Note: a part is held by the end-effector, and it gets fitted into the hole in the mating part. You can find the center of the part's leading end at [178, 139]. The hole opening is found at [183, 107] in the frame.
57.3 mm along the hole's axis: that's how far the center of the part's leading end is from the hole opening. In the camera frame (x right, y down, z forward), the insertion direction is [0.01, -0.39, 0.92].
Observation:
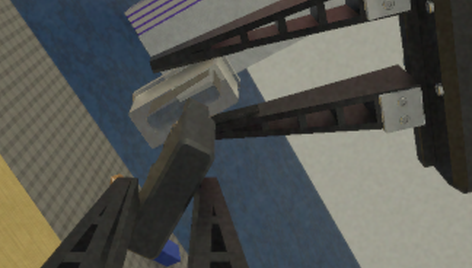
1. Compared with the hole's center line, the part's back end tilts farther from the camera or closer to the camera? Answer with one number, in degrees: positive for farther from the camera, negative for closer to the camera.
-1.6
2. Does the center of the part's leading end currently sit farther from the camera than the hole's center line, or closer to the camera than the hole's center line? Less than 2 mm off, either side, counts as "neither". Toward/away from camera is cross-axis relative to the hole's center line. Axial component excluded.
closer
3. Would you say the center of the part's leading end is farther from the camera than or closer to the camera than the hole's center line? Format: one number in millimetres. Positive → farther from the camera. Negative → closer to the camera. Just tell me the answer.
-11.6
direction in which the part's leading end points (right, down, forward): [0.00, -0.36, 0.93]
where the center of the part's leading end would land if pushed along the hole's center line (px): [188, 81]
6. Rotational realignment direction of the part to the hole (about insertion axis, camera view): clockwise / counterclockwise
clockwise
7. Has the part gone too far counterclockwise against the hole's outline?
Yes
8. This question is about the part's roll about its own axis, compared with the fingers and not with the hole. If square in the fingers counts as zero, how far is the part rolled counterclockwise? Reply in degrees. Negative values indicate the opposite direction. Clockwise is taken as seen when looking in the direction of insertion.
-28.5
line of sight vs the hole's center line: 21.3°
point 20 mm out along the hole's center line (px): [179, 126]
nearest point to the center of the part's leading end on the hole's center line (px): [171, 171]
